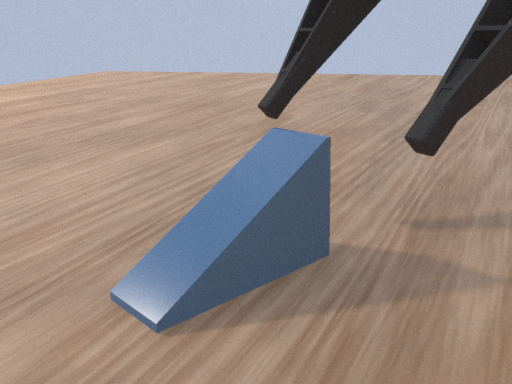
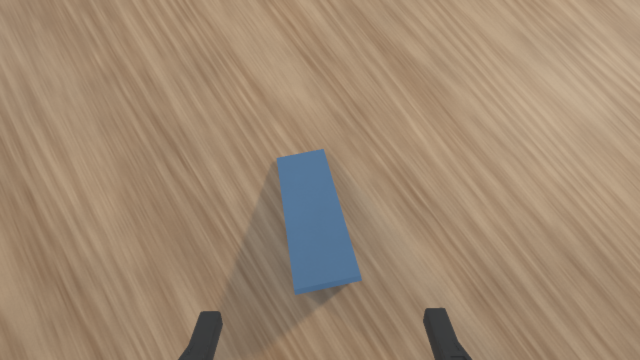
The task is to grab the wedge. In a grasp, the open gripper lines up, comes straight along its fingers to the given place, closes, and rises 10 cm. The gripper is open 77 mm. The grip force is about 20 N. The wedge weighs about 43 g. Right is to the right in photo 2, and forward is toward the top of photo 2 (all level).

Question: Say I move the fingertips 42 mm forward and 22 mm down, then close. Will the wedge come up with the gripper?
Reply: Yes

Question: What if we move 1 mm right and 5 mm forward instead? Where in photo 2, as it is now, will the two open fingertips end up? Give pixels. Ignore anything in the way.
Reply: (226, 303) and (426, 300)
